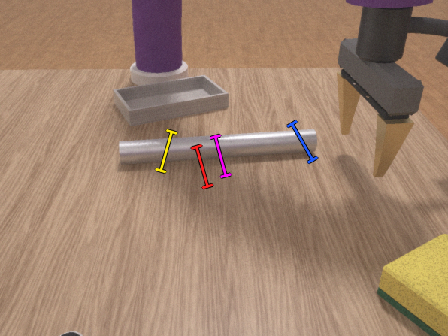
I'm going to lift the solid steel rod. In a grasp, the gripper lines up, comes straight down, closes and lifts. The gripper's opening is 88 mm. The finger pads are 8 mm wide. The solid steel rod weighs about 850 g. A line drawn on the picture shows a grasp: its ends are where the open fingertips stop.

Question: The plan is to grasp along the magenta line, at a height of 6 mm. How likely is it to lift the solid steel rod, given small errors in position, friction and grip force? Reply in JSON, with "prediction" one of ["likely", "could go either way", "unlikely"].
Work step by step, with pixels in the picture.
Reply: Open fingertips: (215, 136) and (225, 175)
Way in: clear.
The fingers overlap it by 19 mm from their tips.
Width at the pads: 25 mm
Once gripped, the pads press on it head-on.
Weight: about 850 g
Center of mass: (219, 146), 0 mm horizontally from the middle of where it's gripped
The pads can hold that.
Answer: {"prediction": "likely"}
